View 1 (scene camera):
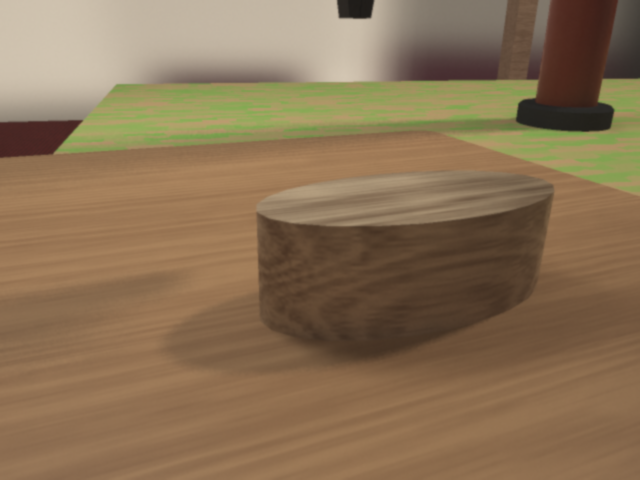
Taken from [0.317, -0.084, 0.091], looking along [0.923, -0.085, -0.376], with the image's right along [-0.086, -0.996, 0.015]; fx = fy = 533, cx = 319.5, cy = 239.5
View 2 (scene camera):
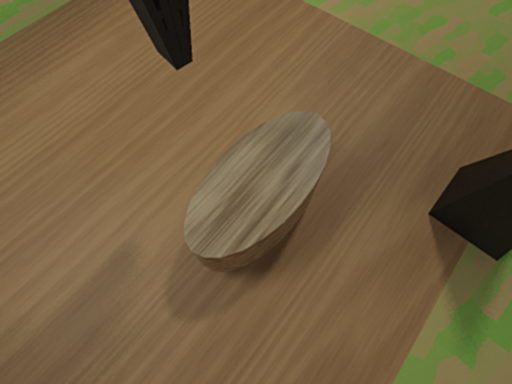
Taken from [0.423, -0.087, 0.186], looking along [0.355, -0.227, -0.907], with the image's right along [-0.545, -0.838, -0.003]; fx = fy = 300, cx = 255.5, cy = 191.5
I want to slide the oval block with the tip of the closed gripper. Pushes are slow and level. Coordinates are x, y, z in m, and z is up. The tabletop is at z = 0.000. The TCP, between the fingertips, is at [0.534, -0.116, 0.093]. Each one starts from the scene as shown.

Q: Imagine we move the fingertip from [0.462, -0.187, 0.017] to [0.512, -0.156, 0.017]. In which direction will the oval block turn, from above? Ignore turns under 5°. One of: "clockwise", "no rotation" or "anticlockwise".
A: anticlockwise

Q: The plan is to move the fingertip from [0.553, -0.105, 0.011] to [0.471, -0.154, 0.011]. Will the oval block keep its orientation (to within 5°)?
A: No

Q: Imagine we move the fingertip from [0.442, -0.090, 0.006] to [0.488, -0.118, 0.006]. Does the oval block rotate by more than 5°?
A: Yes

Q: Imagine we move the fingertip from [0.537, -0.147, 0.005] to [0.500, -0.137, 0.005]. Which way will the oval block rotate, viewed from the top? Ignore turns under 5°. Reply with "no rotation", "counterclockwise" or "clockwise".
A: no rotation

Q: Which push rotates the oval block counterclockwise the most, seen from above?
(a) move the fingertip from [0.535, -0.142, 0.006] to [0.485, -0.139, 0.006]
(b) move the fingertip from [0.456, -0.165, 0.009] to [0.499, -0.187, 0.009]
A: (b)

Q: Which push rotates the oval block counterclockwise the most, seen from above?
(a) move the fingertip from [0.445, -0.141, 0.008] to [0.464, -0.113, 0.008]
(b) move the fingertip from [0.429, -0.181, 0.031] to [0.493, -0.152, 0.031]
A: (b)
